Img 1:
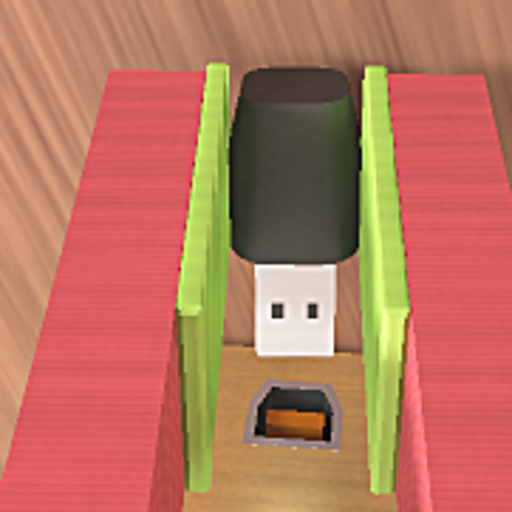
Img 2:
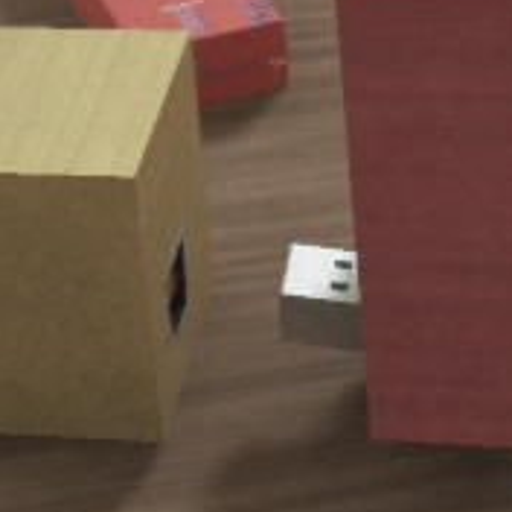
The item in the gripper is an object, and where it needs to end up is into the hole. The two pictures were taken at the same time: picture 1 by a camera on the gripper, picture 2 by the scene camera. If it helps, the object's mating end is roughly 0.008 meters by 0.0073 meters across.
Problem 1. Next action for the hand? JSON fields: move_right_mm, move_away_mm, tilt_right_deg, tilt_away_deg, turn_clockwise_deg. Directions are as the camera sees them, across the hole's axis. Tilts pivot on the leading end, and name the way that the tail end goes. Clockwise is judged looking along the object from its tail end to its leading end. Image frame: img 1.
{"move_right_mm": 0.1, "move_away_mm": -0.1, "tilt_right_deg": 1, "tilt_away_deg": -8, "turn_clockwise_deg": 4}
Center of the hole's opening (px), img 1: [295, 413]
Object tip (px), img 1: [295, 337]
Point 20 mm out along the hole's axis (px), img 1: [297, 272]
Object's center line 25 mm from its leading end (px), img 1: [294, 122]
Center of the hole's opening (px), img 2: [177, 291]
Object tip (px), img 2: [283, 295]
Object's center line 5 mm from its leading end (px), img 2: [332, 302]
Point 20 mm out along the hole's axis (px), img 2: [369, 299]
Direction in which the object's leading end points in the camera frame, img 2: [-0.98, -0.12, 0.15]
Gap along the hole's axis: 11.1 mm
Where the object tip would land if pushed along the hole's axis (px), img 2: [177, 291]
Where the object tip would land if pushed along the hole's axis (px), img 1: [294, 413]
